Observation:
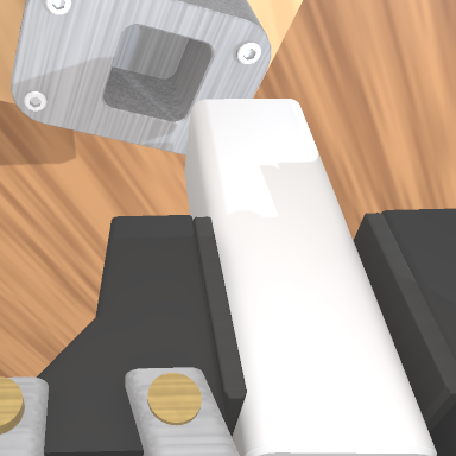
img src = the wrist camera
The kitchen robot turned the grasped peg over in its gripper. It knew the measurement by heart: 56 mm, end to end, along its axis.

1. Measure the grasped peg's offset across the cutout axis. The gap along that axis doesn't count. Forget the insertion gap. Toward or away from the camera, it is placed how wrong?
Too far away from the camera
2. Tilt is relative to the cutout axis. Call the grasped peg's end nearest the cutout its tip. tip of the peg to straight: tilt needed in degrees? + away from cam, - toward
+2°
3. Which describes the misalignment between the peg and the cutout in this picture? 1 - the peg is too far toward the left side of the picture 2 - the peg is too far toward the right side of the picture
2
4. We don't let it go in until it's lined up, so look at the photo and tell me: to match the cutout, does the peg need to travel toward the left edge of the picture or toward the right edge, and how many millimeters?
Toward the left edge, 10.9 mm
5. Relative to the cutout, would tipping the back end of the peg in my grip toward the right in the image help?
Yes
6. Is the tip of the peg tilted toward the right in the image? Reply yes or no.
yes
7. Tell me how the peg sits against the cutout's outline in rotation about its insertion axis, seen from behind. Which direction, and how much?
Counterclockwise, 17 degrees
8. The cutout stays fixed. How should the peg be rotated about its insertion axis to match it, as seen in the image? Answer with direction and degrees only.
clockwise 17 degrees
